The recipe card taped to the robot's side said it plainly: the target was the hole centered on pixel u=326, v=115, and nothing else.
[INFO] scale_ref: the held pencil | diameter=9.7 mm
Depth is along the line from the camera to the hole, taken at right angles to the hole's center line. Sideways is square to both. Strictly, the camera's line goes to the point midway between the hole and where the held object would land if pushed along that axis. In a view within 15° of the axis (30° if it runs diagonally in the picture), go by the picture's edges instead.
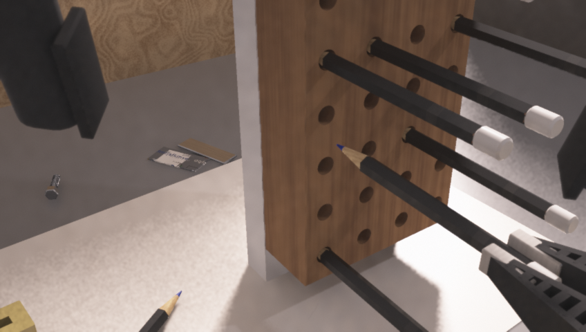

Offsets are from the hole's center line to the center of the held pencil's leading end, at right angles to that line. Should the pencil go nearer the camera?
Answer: Yes

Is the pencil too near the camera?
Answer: No

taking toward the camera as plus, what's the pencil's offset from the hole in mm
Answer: -9.1 mm

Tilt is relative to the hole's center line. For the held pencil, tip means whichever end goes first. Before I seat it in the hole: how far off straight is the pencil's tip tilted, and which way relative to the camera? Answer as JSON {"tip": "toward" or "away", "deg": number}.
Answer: {"tip": "toward", "deg": 2}

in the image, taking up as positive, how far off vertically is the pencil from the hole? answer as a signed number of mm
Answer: -10.0 mm

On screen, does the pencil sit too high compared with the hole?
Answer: No

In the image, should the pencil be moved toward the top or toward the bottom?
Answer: Top
